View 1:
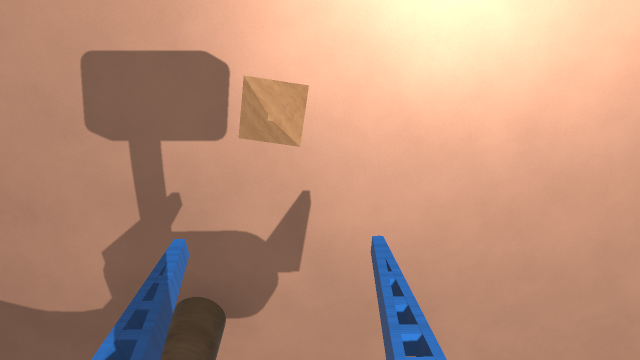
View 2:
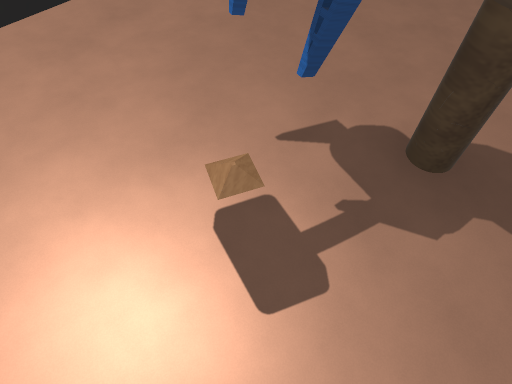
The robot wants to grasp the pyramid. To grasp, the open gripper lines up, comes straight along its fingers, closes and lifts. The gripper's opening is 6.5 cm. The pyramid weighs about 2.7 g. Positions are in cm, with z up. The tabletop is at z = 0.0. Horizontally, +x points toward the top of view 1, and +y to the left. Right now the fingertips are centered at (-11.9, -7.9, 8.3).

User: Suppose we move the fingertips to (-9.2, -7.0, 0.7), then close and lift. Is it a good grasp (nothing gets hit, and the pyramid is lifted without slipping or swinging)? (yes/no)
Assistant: no
